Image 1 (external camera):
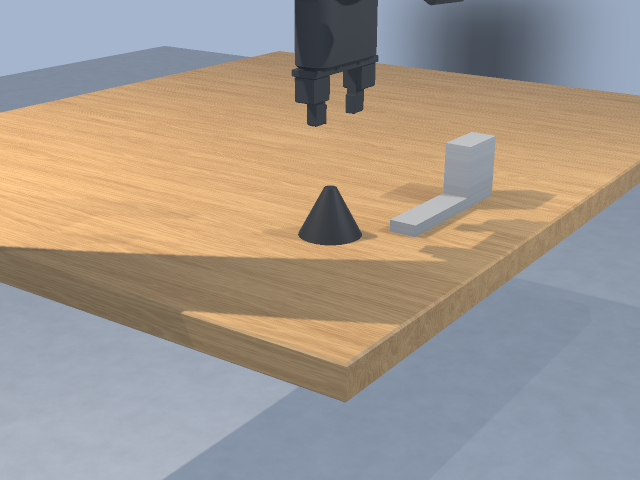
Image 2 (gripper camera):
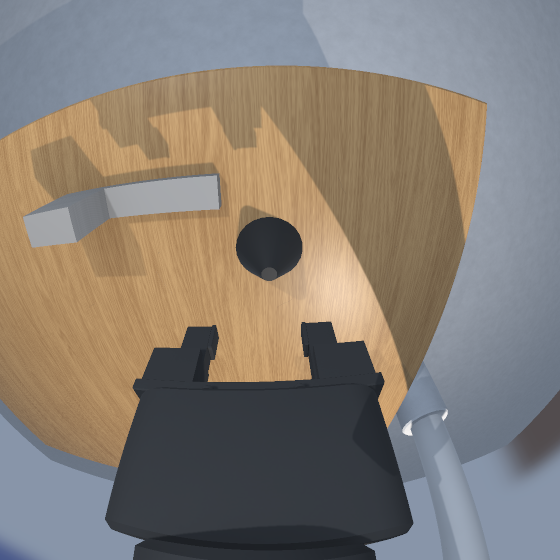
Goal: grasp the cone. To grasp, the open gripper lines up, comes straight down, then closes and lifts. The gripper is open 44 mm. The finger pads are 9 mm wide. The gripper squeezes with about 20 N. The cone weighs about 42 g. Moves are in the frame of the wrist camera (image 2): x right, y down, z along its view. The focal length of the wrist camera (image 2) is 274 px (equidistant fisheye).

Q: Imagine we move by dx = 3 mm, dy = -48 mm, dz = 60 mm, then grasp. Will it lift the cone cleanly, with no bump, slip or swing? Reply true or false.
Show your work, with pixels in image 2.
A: Open fingertips: (239, 252) and (299, 249)
Their height above the table: 29 mm
Way in: clear.
The fingers overlap it by 12 mm from their tips.
They meet a corner or a slope.
That's too steep for friction to hold.
Answer: false
